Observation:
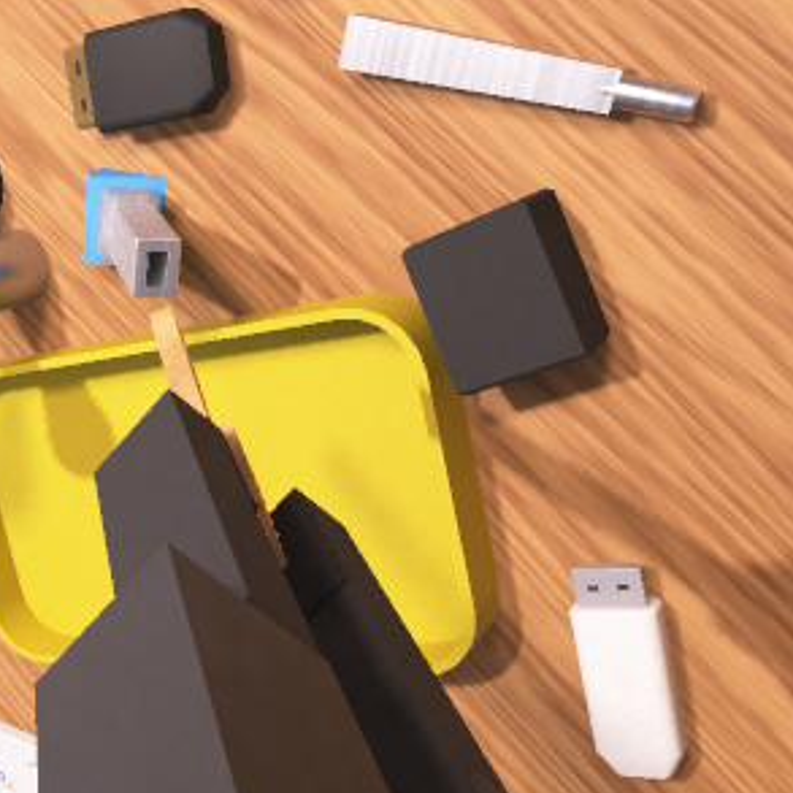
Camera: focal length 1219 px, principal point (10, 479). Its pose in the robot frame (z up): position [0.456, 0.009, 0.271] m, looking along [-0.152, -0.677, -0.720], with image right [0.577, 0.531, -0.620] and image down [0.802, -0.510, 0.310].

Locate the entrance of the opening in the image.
(157, 269)

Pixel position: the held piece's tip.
(166, 327)

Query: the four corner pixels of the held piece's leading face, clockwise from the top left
(148, 314), (169, 305), (184, 340), (164, 349)

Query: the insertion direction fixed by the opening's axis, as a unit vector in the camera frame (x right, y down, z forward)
[-0.06, -0.42, 0.91]

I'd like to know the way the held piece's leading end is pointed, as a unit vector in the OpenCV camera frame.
[0.01, -0.44, 0.90]

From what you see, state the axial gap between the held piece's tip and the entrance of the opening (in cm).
4.6

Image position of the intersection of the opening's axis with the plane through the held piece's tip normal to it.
(198, 333)

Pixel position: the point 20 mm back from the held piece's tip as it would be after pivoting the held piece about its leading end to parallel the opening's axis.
(187, 362)

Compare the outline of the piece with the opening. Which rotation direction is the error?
Counterclockwise

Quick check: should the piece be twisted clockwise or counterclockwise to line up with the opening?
clockwise

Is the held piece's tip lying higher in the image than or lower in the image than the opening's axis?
higher

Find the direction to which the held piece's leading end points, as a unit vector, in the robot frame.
[-0.48, -0.38, -0.79]

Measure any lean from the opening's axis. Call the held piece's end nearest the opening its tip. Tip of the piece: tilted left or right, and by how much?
Right by 4°

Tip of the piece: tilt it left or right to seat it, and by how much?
Left by 4°

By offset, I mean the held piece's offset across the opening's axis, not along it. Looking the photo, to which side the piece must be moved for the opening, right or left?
Right

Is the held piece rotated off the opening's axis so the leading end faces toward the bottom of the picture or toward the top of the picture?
up

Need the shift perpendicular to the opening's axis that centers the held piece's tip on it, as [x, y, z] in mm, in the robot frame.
[4.2, 2.2, -4.1]

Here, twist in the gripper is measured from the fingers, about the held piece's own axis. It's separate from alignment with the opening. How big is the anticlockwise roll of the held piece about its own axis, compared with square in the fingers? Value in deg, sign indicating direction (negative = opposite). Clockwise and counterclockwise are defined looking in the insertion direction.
-27
